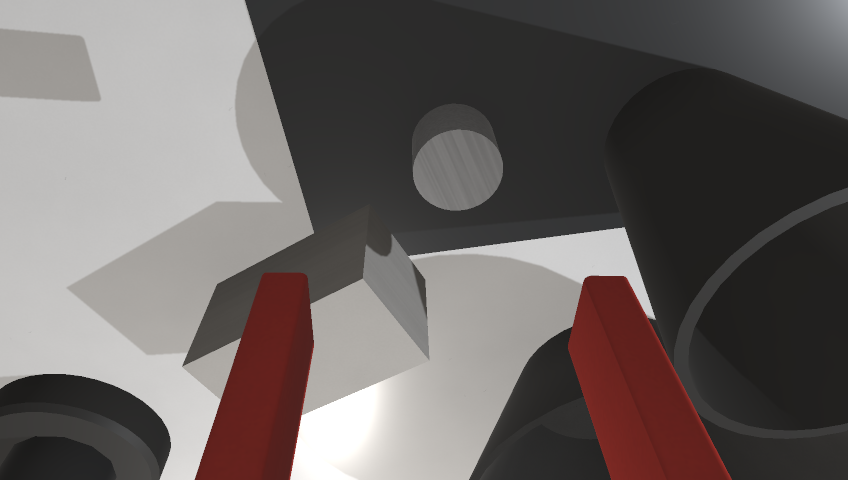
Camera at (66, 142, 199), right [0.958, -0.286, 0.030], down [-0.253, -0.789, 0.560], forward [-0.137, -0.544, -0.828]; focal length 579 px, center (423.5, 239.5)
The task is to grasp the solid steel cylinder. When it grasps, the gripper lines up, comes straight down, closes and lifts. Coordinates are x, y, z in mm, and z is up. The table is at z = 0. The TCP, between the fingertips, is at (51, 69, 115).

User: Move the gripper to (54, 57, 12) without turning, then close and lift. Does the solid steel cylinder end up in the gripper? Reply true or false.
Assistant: true

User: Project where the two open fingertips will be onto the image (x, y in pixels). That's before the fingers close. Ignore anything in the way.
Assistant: (371, 138) and (516, 141)
